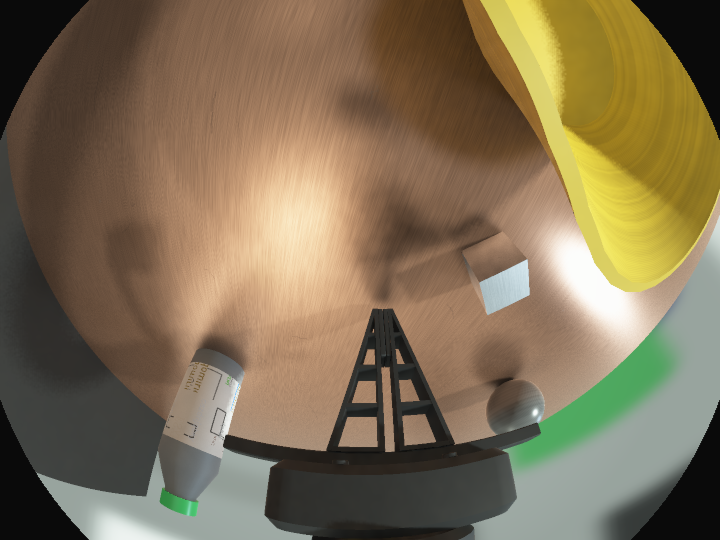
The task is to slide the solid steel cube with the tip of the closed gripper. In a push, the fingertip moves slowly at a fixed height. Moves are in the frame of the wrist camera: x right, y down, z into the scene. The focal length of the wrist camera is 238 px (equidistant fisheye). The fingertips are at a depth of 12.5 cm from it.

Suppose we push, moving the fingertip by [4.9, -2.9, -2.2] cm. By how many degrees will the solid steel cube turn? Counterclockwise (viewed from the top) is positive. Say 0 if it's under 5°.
-32

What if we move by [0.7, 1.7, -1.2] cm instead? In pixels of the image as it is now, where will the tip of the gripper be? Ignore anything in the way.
[398, 352]
